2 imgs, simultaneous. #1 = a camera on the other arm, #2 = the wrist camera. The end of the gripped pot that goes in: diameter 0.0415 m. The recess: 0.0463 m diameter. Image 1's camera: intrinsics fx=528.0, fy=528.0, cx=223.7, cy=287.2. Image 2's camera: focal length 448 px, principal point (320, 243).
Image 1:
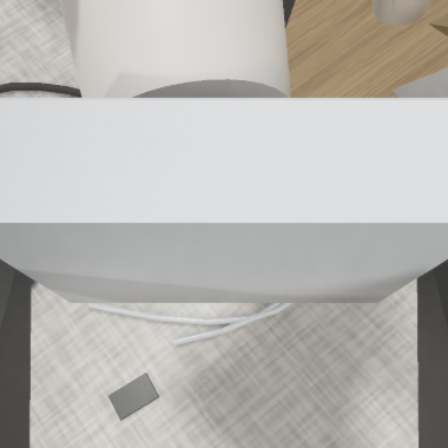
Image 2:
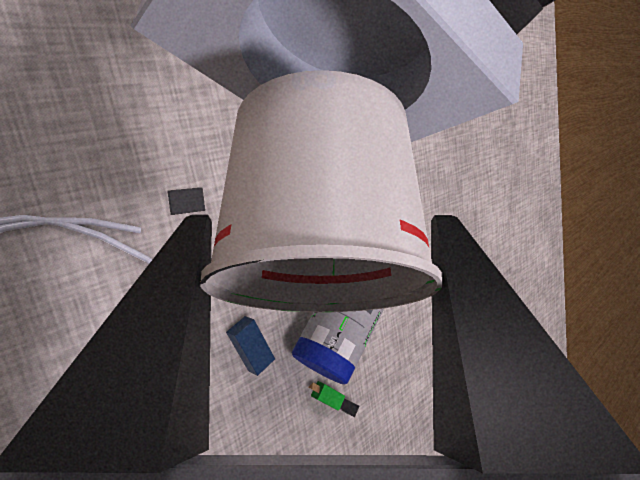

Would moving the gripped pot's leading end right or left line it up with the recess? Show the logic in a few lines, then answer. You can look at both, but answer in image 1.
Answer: Leading end at (193, 128), recess at (216, 174)
Gap along the axis ≈ 13.0 mm
Pushed straight in, it lands at (192, 186)
Its miss has a component of 24.0 px left
Scale that way ≈ 5.05 px/mm
Offset = 24.0 / 5.05 = 4.8 mm
So: Right

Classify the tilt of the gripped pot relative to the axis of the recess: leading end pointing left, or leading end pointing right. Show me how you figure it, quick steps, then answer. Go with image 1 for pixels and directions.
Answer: Leading end at (193, 128)
20 mm back along its center line: (178, 37)
If it were straight, that would be at (194, 43)
The difference has a component of 15.5 px left
At about 4.68 px/mm, that's 15.5 / 4.68 = 3.3 mm
Its tail end leans asin(3.3 / 20) = 9° that way, so its leading end points right
So: Right

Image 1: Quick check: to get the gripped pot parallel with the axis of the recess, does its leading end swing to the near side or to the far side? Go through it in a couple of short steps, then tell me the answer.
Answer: Leading end at (193, 128)
20 mm back along its center line: (178, 37)
If it were straight, that would be at (194, 43)
The difference has a component of 7.6 px to the near side
At about 3.1 px/mm, that's 7.6 / 3.1 = 2.5 mm
Its tail end leans asin(2.5 / 20) = 7° that way, so its leading end points to the far side
So: Near side

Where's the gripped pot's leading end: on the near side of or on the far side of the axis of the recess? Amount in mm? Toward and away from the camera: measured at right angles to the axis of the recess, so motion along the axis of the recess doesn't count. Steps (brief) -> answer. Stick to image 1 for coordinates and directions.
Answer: Image 1: leading end at (193, 128), recess at (216, 174)
Image 2: leading end at (321, 128), recess at (333, 64)
Let g be the gap along the axis, d the offset away from image 1's camera, and s the offset to the right in image 1
s ≈ -4.7 mm
In image 1 it looks 9.4 mm out along the axis: 0.91 g - 0.41 d - 0.01 s = 9.4
In image 2 it looks 14.9 mm out along the axis: 0.76 g + 0.56 d - 0.32 s = 14.9
Solving: g = 13.1 mm, d = 6.2 mm
So: Far side, 6.2 mm
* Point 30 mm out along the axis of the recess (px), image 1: (216, 37)
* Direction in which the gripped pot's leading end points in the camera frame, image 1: [0.16, 0.98, -0.08]
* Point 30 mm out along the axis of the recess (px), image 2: (305, 173)
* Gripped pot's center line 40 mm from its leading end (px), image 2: (321, 285)
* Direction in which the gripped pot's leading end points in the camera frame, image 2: [0.00, -0.95, 0.32]
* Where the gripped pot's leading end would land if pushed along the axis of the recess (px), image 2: (331, 85)
